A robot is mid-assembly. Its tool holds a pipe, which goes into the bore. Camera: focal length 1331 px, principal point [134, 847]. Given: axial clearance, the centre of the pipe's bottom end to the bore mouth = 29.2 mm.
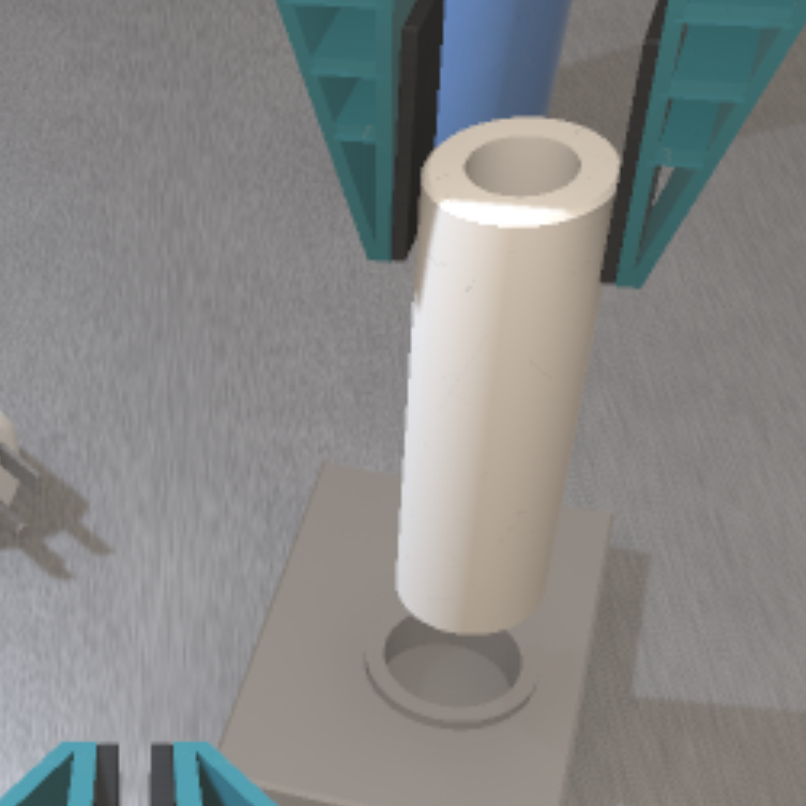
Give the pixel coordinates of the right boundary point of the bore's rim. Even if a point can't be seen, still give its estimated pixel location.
[521, 669]
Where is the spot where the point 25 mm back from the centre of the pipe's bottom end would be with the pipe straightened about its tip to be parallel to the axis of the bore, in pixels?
[493, 482]
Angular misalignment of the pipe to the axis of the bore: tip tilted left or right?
Right
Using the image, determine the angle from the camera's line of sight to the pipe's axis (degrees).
46°
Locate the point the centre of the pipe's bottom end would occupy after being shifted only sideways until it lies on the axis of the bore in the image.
[475, 557]
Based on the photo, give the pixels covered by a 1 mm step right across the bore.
4.6
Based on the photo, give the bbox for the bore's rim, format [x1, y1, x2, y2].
[384, 607, 521, 707]
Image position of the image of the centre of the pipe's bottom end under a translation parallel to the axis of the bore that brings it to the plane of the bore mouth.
[447, 679]
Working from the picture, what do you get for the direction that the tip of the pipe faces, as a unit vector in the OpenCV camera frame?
[0.12, 0.57, 0.82]
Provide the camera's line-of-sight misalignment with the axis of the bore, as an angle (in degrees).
44°
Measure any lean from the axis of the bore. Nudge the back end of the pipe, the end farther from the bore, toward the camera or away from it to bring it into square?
Away from it
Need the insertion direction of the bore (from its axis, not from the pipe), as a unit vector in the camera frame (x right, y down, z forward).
[0.04, 0.57, 0.82]
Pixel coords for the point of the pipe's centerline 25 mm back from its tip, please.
[482, 483]
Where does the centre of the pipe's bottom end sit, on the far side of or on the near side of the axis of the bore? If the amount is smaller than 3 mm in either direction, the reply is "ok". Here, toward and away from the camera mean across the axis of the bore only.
Near side
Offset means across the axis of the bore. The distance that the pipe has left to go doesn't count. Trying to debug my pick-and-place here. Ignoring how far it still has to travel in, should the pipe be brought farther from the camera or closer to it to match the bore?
Farther
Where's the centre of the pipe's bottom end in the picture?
[470, 581]
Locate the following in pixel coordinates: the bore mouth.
[452, 656]
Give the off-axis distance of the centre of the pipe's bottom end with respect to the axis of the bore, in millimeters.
7.1 mm
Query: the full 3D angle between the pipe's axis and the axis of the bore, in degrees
5°
